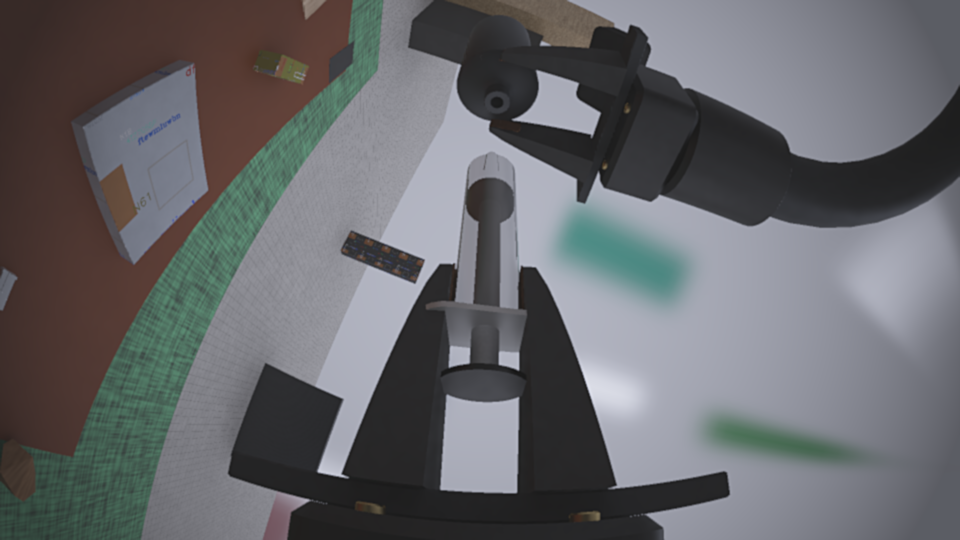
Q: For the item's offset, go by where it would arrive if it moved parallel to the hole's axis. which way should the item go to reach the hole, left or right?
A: right
